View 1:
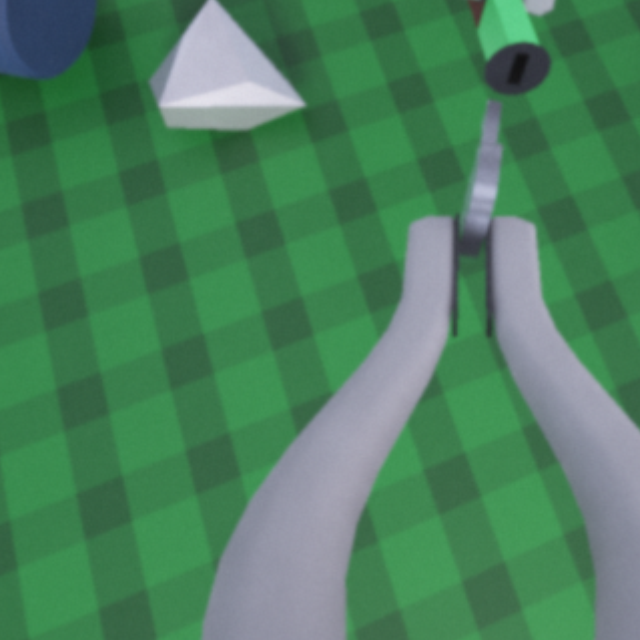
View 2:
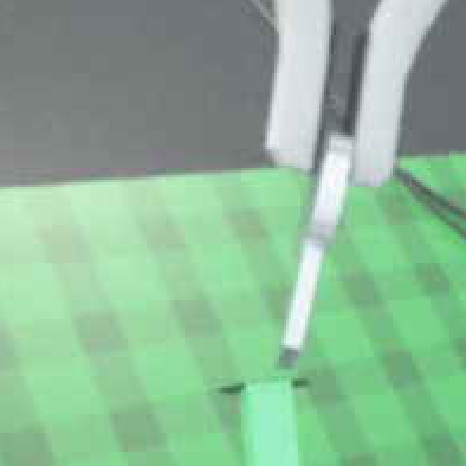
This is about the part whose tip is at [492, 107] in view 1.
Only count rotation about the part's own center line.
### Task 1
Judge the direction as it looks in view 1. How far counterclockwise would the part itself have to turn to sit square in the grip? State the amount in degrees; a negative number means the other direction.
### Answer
+10.7
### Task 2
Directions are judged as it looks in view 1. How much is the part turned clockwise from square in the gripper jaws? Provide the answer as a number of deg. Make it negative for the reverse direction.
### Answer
+10.7
